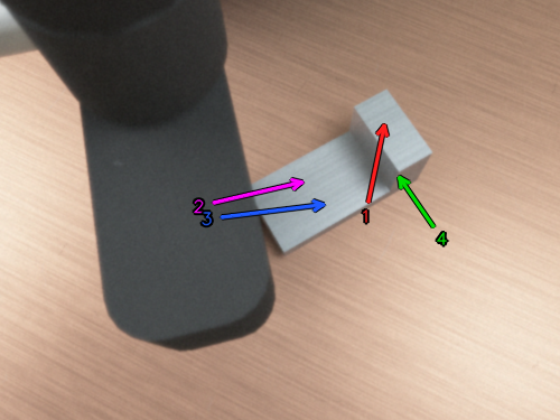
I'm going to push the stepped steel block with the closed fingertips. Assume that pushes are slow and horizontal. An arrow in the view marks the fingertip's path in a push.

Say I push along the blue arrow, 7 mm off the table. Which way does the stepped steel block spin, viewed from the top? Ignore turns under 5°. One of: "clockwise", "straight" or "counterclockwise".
counterclockwise
